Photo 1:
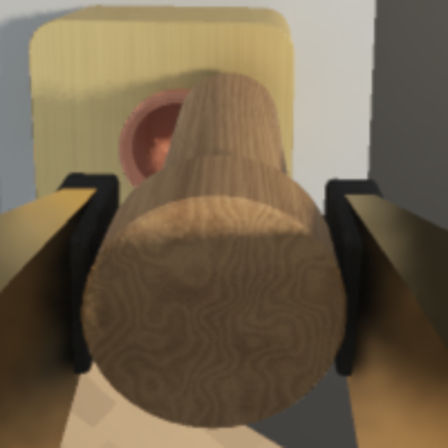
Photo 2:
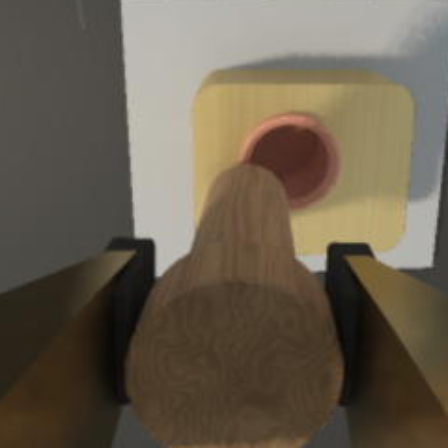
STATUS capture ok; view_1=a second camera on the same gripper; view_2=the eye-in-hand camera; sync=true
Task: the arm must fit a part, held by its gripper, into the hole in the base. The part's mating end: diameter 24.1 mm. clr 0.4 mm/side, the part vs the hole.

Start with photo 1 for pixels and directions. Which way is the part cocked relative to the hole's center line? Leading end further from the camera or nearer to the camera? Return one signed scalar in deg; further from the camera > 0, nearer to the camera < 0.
-1
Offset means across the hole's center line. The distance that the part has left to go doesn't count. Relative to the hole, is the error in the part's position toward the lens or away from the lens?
Toward the lens
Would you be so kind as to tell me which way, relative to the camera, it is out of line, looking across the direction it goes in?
Toward the camera
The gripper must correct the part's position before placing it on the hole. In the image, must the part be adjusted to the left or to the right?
To the left
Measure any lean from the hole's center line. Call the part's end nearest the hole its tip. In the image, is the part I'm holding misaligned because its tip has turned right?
No
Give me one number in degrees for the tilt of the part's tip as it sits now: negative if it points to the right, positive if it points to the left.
+3°
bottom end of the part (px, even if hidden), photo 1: (229, 116)
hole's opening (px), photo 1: (178, 151)
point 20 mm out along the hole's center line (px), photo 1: (162, 188)
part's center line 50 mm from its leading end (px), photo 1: (220, 236)
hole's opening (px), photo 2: (290, 165)
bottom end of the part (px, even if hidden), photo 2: (246, 200)
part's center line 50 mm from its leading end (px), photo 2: (239, 305)
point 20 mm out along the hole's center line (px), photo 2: (299, 193)
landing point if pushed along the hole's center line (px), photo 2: (246, 197)
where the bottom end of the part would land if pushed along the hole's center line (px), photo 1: (229, 114)
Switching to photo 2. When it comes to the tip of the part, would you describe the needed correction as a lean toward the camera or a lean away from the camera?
Toward
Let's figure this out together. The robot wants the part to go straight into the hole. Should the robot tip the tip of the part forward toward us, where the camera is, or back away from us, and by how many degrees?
Forward toward us, 3 degrees.
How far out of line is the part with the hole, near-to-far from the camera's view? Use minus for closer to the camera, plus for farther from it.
+7.8 mm
